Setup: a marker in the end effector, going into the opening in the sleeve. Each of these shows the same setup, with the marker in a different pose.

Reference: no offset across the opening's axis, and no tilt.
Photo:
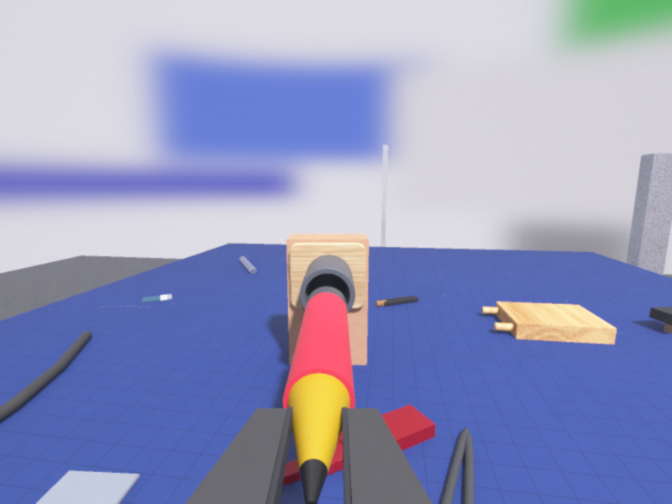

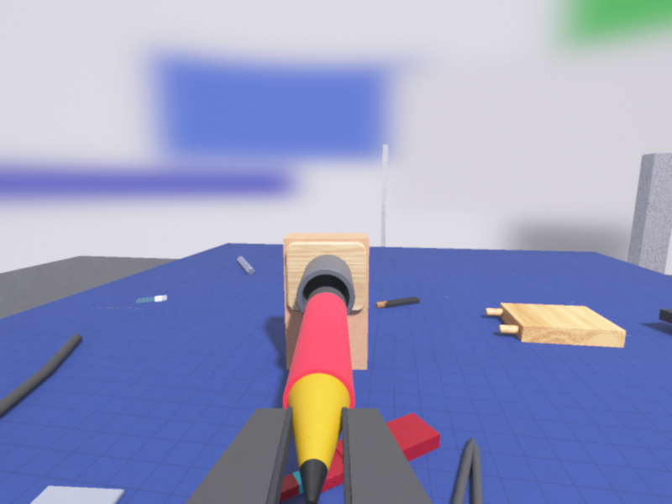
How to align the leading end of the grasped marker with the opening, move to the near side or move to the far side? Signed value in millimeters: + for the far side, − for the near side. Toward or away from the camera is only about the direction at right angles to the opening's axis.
-2

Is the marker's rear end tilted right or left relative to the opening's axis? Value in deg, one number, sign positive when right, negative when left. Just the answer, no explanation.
0

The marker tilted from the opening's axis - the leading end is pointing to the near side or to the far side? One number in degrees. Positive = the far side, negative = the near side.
0

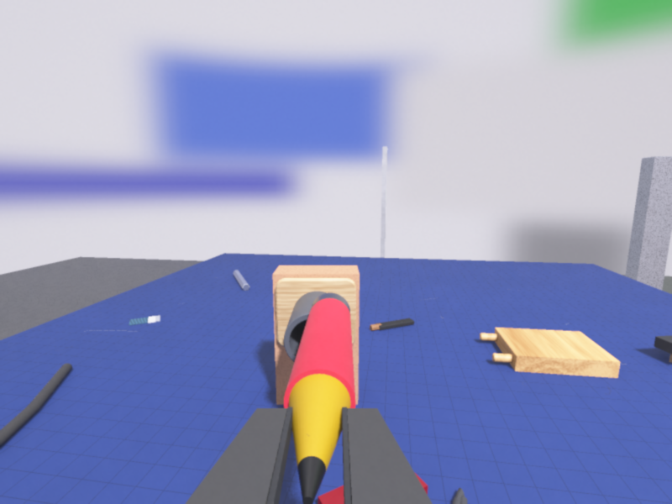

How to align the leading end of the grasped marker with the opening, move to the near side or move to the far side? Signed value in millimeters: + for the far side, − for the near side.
+15

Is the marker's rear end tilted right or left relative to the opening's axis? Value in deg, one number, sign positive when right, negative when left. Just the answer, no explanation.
-1

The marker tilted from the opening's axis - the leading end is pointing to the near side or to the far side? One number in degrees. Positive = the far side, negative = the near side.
+2

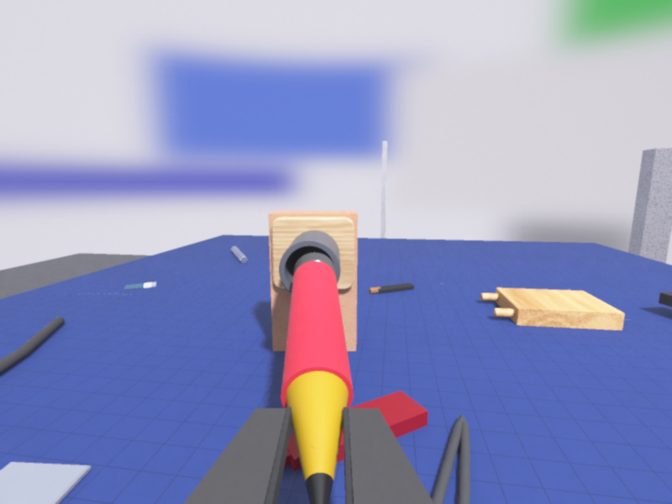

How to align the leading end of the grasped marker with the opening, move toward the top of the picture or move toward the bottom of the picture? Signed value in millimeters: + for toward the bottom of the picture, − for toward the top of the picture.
0

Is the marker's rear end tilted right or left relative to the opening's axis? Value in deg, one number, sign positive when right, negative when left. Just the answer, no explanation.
+4

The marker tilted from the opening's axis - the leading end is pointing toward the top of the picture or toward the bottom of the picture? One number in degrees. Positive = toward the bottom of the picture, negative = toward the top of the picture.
-11

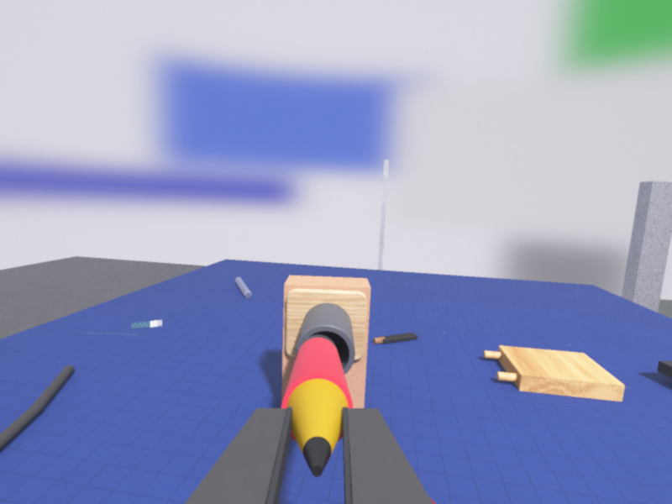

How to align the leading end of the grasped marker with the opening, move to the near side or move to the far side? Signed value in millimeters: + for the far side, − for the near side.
+1

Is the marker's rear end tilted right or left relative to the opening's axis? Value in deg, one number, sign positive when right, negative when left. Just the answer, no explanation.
+1

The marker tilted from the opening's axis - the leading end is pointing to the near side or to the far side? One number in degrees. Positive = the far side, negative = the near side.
+14
